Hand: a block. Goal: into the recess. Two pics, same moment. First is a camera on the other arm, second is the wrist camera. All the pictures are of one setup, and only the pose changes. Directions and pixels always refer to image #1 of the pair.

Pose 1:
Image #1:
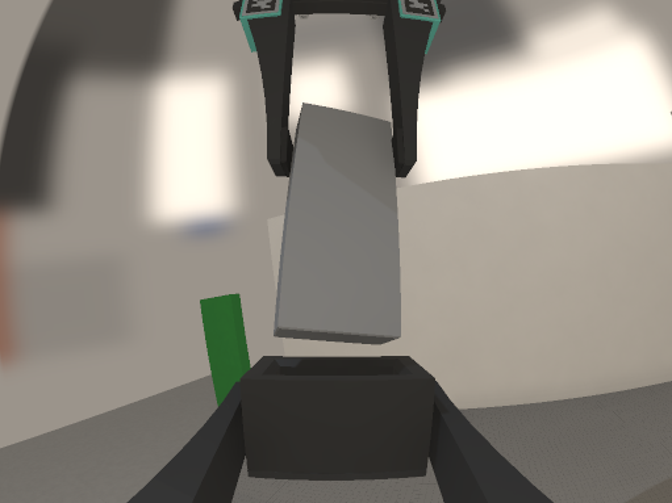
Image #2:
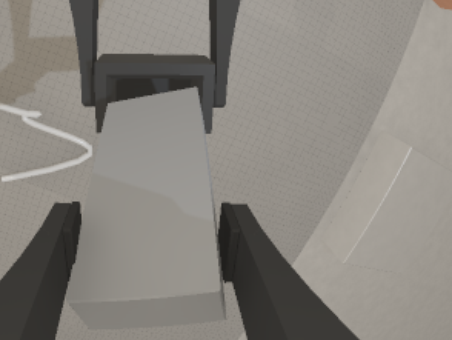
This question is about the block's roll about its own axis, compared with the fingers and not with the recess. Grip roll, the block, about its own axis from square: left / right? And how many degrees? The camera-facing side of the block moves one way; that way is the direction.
14 deg right
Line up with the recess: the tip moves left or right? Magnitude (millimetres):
0.6 mm right
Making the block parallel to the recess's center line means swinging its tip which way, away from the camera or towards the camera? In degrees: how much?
17 deg away

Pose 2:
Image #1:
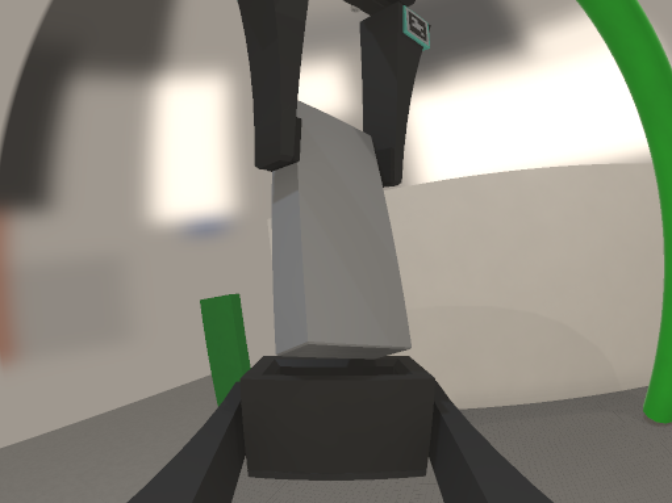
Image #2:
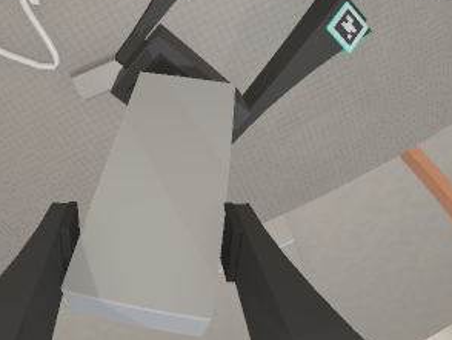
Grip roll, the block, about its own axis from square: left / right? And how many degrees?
1 deg right
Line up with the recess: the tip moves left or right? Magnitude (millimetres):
2.9 mm left
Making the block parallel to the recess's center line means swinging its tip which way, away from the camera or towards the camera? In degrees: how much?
21 deg away
